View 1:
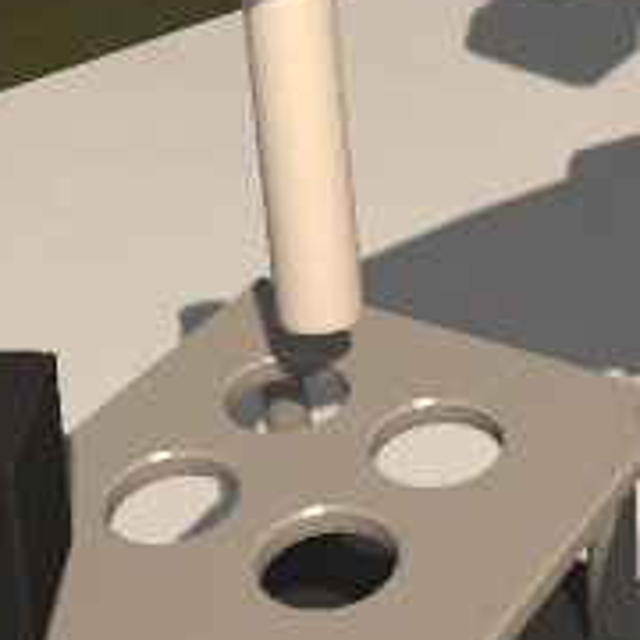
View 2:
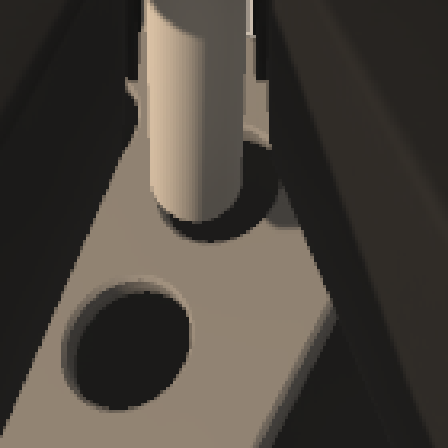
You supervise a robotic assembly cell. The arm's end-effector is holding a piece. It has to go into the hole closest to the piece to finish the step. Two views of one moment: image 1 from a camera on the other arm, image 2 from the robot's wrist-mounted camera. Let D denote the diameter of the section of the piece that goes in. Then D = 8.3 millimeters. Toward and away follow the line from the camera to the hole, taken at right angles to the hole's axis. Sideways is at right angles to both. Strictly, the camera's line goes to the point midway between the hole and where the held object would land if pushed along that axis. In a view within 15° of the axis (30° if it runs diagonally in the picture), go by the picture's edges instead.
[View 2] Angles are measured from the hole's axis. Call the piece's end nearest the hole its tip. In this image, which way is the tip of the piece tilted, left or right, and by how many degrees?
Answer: Left, 15.5 degrees

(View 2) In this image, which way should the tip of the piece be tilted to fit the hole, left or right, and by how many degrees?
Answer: Right, 15.5 degrees

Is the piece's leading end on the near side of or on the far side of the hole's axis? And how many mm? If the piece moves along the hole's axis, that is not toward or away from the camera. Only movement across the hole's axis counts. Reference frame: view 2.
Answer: 4.0 mm to the near side

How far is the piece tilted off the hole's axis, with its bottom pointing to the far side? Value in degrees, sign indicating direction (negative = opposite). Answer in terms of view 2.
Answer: 8.3

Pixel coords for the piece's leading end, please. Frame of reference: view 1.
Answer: [321, 322]

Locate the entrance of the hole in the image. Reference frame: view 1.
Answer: [285, 391]

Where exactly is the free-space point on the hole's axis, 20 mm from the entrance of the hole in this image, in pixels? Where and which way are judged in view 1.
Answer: [254, 213]

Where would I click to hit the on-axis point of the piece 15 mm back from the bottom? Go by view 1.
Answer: [305, 165]

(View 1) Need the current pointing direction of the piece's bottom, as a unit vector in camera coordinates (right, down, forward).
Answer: [0.09, 0.96, 0.26]

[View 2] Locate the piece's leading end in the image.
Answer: [196, 184]

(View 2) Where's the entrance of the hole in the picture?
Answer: [219, 181]

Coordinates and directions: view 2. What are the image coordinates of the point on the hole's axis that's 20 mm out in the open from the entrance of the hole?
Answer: [154, 71]

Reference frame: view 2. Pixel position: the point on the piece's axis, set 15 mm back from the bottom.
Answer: [196, 95]

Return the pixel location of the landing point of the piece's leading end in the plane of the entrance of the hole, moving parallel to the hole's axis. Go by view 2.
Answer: [220, 224]

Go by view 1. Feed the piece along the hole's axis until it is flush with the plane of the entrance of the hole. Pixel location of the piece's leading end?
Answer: [331, 387]
